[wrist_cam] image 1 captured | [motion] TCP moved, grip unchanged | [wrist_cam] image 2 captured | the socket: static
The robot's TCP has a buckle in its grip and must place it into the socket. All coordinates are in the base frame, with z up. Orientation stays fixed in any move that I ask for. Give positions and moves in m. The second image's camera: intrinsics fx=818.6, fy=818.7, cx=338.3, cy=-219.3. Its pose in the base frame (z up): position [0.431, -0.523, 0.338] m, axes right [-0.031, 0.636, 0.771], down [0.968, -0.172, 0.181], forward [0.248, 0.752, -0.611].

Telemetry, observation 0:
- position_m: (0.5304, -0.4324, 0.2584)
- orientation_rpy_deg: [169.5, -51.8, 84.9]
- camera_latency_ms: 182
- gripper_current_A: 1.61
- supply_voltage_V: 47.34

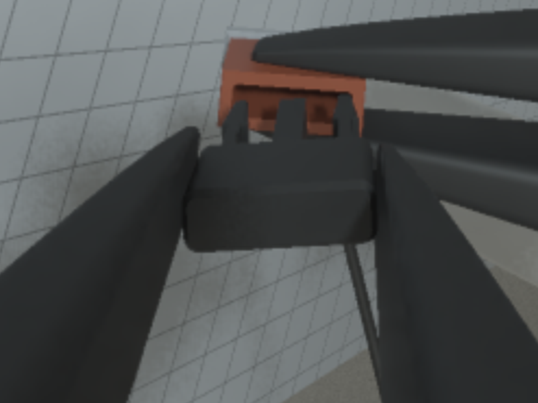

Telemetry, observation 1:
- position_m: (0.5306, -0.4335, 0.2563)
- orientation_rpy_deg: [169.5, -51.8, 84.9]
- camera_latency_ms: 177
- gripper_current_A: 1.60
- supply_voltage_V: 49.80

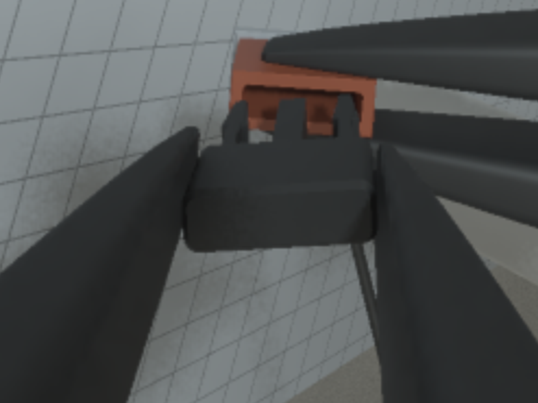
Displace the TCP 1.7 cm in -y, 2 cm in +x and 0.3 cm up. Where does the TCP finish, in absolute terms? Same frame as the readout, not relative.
(0.5506, -0.4505, 0.2593)
